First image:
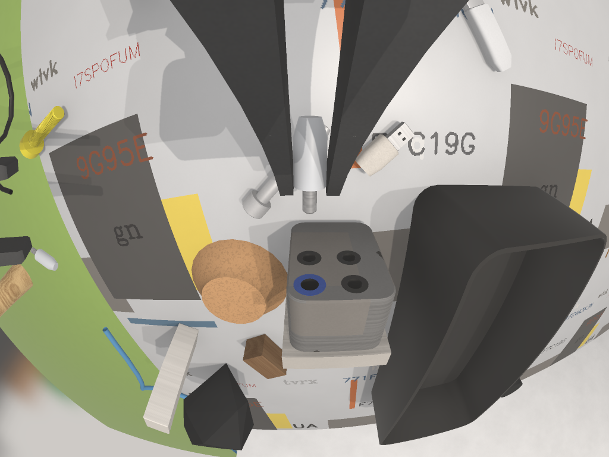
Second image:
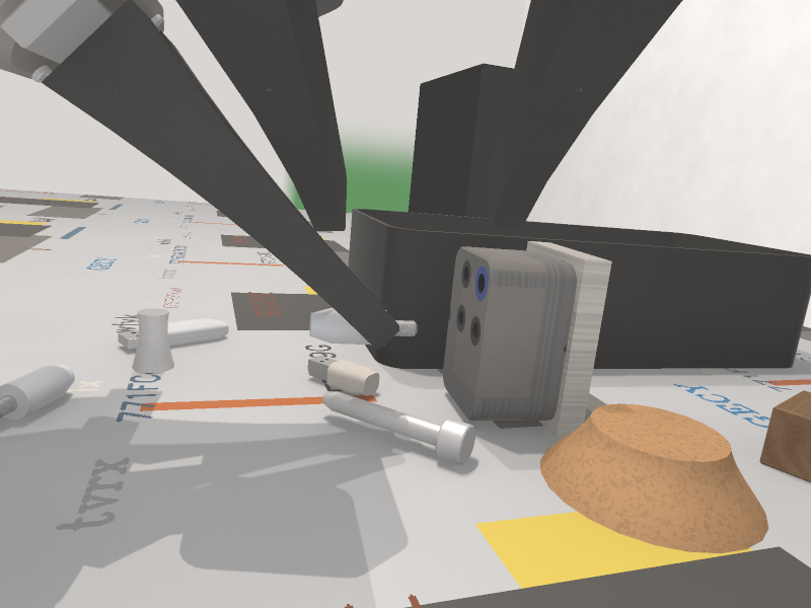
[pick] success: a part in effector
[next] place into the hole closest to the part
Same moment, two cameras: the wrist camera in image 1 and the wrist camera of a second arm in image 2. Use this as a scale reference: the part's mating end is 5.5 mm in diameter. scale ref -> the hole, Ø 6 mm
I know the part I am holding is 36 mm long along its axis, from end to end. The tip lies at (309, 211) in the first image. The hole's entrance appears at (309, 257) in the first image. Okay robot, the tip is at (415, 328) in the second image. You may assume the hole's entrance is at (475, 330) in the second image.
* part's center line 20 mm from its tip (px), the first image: (310, 162)
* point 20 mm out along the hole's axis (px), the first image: (309, 216)
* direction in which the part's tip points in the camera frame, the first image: [0.00, 0.87, 0.50]
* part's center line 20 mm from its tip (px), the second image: (359, 326)
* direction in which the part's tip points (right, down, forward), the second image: [0.97, 0.05, 0.22]
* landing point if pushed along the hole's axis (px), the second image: (475, 330)
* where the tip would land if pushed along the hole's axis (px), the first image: (309, 257)

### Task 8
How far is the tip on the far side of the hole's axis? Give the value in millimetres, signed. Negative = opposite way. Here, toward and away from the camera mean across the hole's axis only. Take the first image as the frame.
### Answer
0

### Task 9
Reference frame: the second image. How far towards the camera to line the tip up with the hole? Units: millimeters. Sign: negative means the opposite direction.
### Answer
0
